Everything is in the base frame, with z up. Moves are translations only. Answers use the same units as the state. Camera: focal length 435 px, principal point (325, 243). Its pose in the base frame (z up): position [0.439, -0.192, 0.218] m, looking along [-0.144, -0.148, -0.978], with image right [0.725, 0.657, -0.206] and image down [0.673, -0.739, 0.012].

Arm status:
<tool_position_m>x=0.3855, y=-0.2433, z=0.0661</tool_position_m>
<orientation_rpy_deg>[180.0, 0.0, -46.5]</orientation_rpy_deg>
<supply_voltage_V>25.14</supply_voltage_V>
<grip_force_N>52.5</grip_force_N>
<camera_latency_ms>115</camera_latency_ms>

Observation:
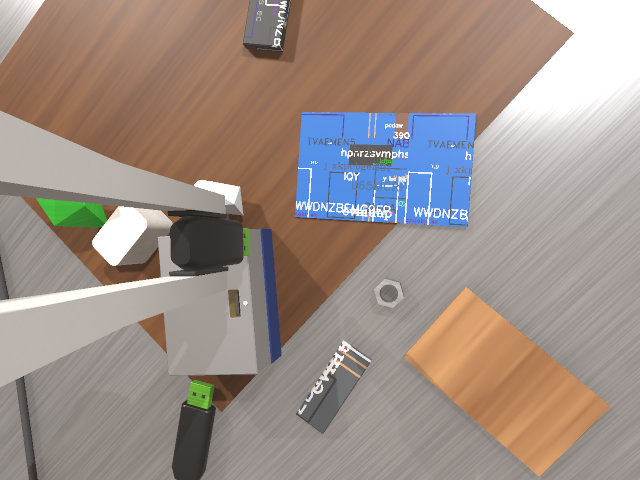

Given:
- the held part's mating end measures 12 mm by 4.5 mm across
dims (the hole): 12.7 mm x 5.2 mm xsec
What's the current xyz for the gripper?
x=0.3855, y=-0.2433, z=0.0661
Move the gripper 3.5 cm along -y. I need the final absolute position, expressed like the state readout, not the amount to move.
x=0.3855, y=-0.2783, z=0.0661
